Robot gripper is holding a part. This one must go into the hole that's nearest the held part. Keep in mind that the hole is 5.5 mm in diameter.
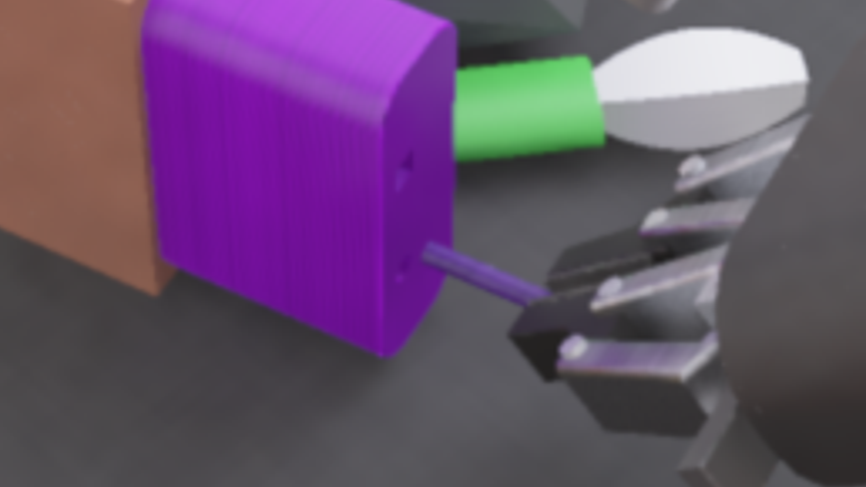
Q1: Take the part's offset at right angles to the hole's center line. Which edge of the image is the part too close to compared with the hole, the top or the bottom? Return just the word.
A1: top

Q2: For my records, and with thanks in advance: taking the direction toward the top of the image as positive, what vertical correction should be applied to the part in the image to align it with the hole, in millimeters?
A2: -4 mm
